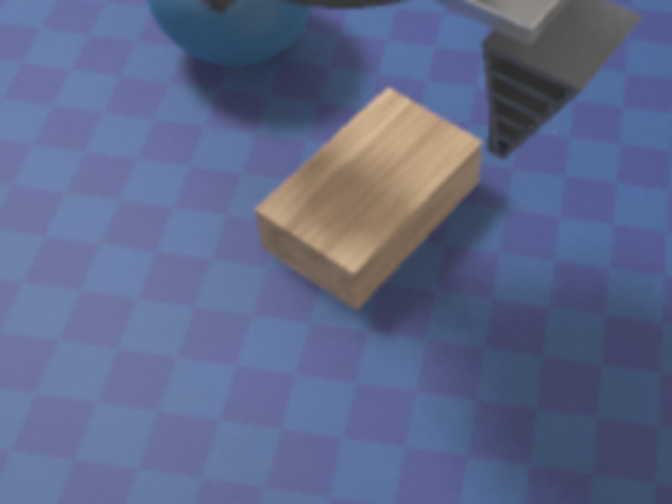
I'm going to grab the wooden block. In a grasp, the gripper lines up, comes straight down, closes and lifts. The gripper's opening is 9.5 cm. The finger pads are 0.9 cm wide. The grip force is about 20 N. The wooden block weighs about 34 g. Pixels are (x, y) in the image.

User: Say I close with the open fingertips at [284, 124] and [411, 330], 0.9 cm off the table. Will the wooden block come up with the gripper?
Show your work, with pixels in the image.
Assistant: Way in: clear.
The fingers overlap it by 1.2 cm from their tips.
Width at the pads: 4.6 cm
Once gripped, the pads press on it about 20° from head-on.
Weight: about 34 g
Center of mass: [372, 194], 1.4 cm horizontally from the middle of where it's gripped
The pads can hold that.
Answer: Yes.
